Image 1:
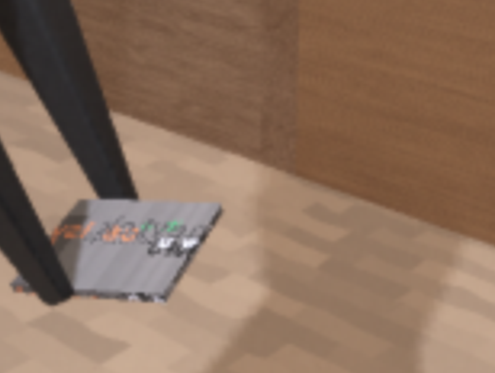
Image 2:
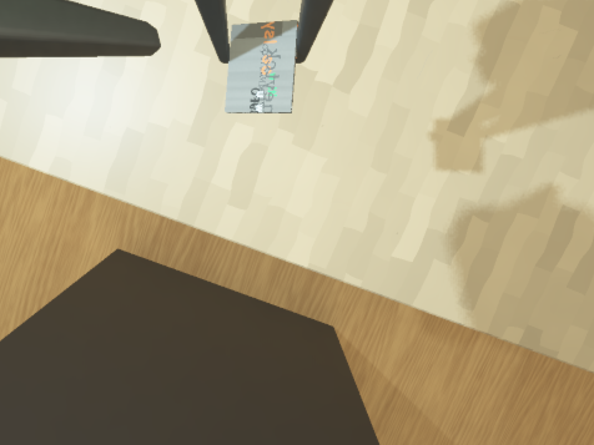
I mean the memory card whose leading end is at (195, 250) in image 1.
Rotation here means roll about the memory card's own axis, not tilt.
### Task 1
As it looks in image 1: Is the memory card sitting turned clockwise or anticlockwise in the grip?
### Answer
anticlockwise

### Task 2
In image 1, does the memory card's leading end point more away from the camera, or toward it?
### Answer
toward
